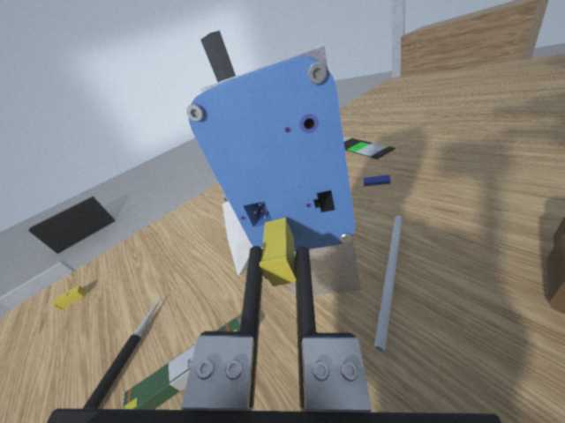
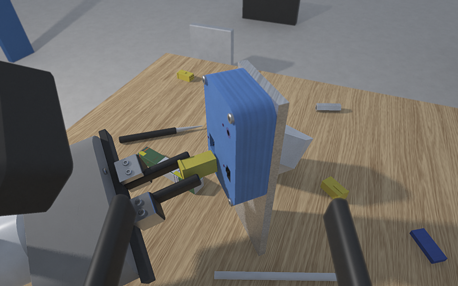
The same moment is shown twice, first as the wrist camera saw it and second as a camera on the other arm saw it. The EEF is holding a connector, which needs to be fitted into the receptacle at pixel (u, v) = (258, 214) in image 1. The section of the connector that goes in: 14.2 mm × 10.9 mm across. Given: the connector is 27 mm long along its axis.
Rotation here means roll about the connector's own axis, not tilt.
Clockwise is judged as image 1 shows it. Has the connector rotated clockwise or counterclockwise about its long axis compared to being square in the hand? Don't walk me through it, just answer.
counterclockwise
